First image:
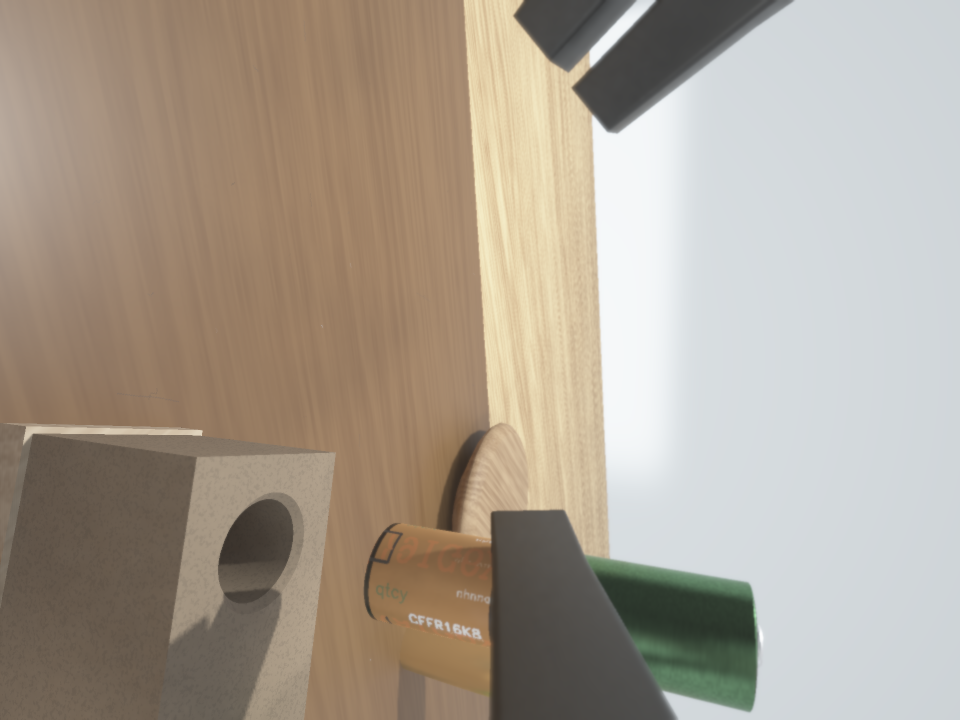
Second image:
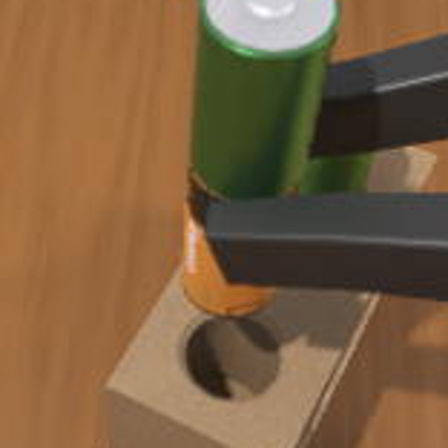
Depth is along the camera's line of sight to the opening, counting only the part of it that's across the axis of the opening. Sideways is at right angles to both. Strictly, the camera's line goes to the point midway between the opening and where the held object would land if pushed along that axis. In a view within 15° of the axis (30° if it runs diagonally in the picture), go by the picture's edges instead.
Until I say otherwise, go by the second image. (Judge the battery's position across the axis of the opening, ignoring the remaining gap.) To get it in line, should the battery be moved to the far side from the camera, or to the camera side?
To the camera side, 1 mm.
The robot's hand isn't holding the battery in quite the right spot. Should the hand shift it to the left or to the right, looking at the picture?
It should shift it to the right.
